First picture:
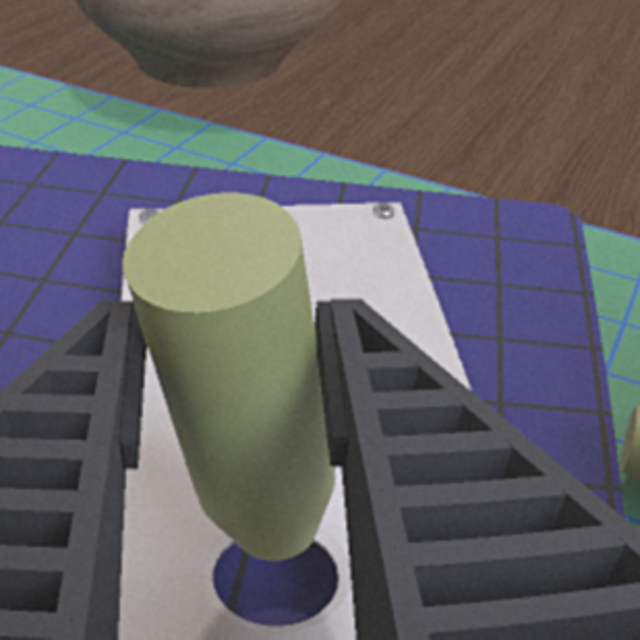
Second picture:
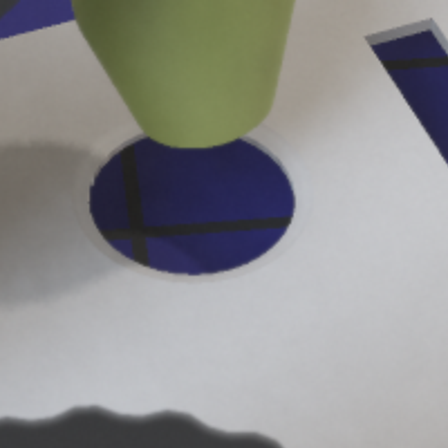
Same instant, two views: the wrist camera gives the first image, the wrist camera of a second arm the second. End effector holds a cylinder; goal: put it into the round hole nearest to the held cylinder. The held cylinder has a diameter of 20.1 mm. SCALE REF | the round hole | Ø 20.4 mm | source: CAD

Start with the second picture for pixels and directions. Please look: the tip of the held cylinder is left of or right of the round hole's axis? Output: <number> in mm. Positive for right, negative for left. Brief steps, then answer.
Lower end at (204, 103), round hole at (192, 191)
Gap along the axis ≈ 11.1 mm
Pushed straight in, it lands at (202, 187)
Its miss has a component of 9.7 px right
Scale that way ≈ 10.2 px/mm
Offset = 9.7 / 10.2 = 1.0 mm
Answer: 1.0

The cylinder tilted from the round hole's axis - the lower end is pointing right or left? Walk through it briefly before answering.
Lower end at (204, 103)
10 mm back along its center line: (189, 12)
If it were straight, that would be at (207, 19)
The difference has a component of 18.7 px left
At about 11.2 px/mm, that's 18.7 / 11.2 = 1.7 mm
Its top leans asin(1.7 / 10) = 10° that way, so its lower end points right
Answer: Right

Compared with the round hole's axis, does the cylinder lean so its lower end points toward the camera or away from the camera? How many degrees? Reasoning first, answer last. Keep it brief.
If it were straight, the cylinder would be seen about 47° from end-on
It's seen about 53° from end-on
Its top leans 53 - 47 = 6° away from the camera, so its lower end points toward the camera
Answer: Toward, 6 deg

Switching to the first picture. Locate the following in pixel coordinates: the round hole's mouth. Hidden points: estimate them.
(275, 572)

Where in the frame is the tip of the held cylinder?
(276, 524)

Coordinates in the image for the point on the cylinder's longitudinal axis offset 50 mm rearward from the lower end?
(221, 290)

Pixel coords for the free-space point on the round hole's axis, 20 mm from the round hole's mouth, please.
(279, 491)

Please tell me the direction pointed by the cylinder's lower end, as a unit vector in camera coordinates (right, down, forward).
[0.16, 0.82, 0.56]

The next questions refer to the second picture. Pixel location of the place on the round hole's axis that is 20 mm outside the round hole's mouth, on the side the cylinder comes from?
(196, 33)

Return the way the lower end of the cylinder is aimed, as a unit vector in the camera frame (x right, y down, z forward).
[0.17, 0.64, 0.75]

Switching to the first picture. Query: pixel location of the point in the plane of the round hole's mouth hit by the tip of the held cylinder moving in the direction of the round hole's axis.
(274, 567)
